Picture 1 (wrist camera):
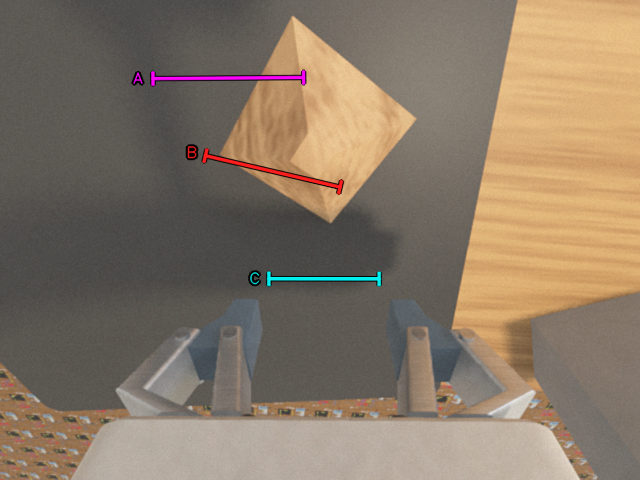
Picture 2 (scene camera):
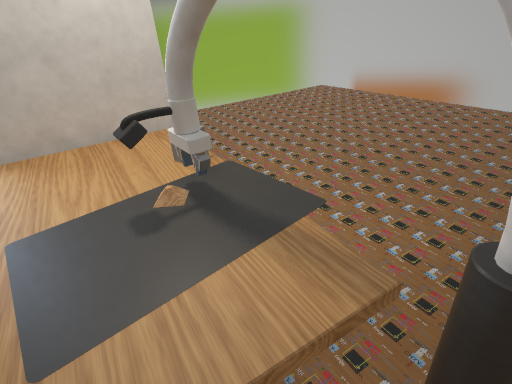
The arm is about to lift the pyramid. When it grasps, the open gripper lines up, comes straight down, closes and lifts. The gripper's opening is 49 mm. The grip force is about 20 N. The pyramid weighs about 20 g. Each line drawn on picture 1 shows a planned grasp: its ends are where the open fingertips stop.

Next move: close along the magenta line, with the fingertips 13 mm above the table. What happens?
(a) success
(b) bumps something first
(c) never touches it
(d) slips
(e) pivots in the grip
b
